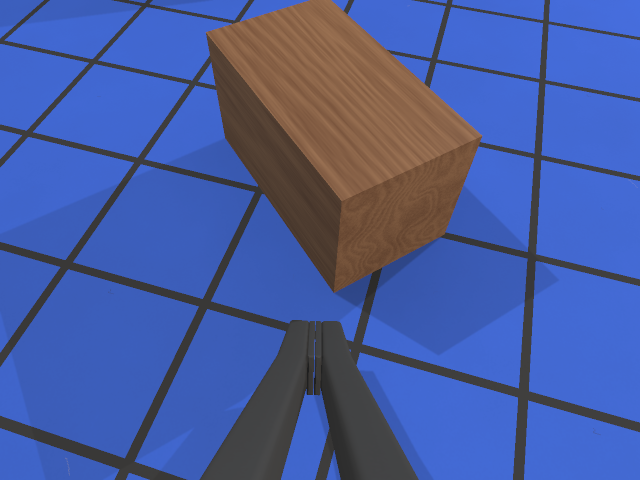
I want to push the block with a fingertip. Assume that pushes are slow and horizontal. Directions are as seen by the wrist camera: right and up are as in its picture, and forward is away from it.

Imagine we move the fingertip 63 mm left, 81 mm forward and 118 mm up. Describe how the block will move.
It slides along with almost no turn.
